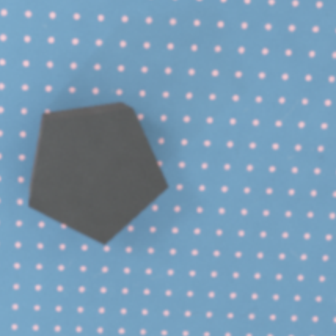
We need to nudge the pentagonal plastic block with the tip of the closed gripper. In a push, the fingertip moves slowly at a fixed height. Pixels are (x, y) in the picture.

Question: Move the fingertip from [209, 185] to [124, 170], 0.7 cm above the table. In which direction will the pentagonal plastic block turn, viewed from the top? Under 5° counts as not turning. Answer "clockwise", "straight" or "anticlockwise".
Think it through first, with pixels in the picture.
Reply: In the picture, it goes mostly left.
The center of mass is at [92, 167]. Projected to the push's height, it's at [89, 163].
The push's line passes through the center of mass.
Pushing left, through the center of mass, slides it with almost no turn.
Answer: straight
